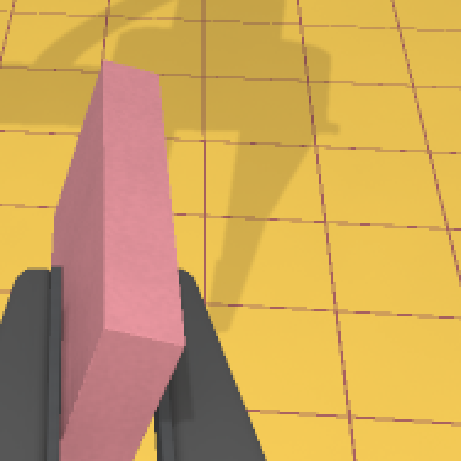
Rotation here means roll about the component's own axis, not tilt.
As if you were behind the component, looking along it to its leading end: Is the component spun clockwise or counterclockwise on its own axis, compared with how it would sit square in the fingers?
clockwise
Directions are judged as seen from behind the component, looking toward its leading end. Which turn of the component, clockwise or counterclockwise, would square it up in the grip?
counterclockwise
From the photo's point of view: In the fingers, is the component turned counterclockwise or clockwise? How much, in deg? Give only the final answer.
clockwise, 15 deg
